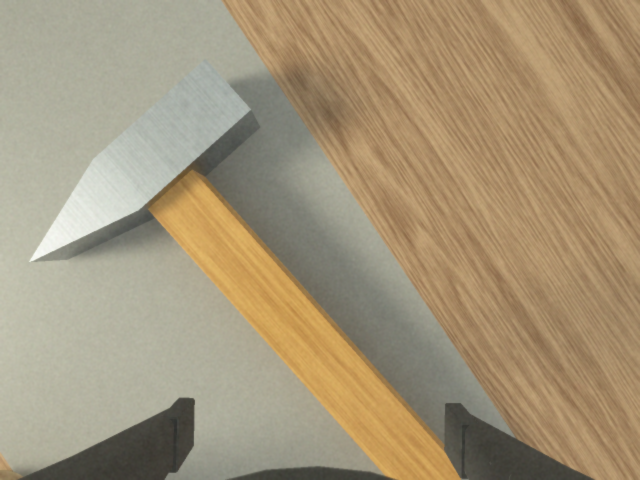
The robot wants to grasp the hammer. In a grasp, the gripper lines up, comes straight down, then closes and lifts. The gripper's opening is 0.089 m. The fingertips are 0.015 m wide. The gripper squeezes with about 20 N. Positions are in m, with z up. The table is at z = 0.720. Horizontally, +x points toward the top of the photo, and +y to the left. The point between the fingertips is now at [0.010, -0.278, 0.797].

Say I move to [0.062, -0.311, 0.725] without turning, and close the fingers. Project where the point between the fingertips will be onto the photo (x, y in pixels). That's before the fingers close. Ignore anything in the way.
[385, 267]

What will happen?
A finger hits the hammer on the way in.

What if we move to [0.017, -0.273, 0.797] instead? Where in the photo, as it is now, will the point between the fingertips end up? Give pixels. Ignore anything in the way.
[307, 407]

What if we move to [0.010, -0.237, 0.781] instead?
[216, 407]

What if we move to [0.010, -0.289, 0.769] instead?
[346, 397]
